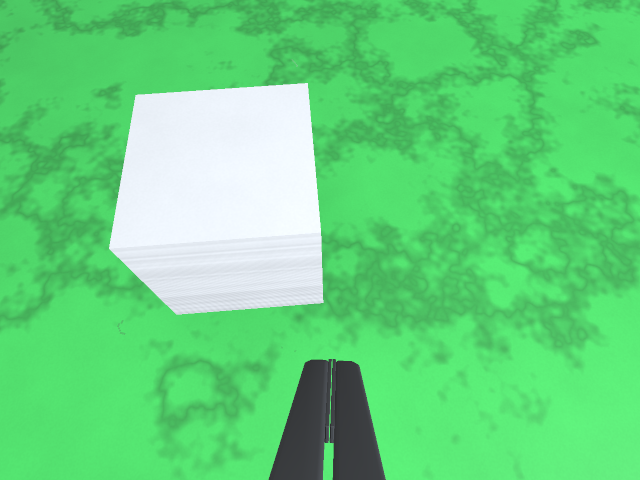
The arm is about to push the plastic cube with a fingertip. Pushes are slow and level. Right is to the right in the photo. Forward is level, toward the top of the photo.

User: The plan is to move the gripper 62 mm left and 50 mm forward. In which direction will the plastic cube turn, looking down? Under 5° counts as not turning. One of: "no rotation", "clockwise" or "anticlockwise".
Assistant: clockwise
